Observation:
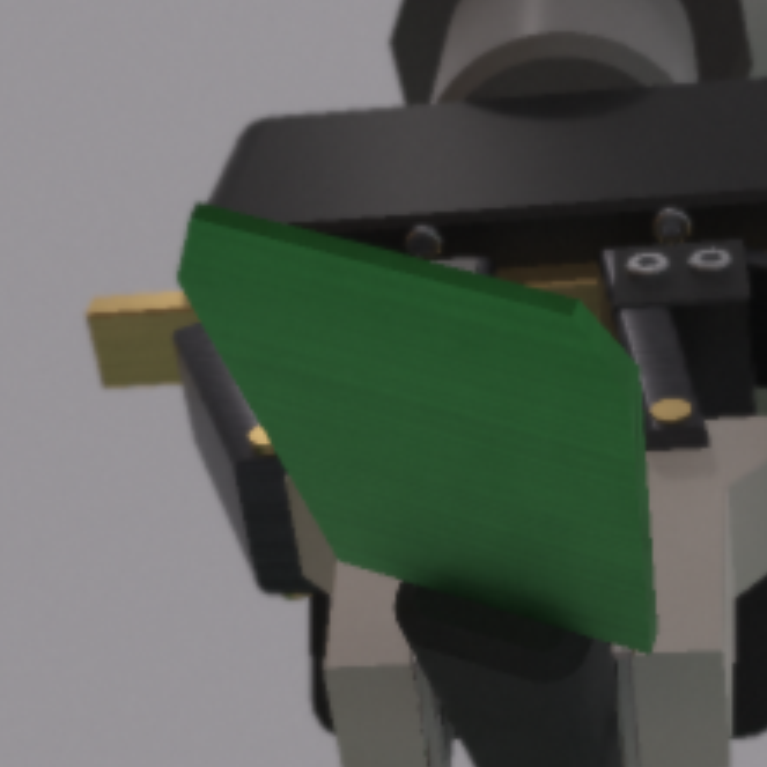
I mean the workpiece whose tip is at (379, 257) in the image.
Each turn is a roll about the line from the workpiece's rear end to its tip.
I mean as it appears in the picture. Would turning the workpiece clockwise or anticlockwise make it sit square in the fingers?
Anticlockwise
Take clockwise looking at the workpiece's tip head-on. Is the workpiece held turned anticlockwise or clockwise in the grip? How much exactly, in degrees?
Clockwise, 19.3 degrees
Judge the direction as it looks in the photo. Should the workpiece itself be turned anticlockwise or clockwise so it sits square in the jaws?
Anticlockwise
